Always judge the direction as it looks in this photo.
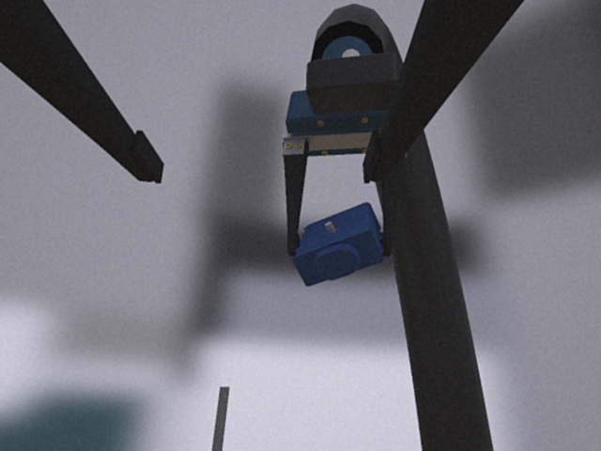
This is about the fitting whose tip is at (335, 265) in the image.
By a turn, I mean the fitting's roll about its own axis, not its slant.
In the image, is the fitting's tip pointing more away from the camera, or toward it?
Toward
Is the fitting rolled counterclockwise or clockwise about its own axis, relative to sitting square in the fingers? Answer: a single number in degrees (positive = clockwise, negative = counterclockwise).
-21.3
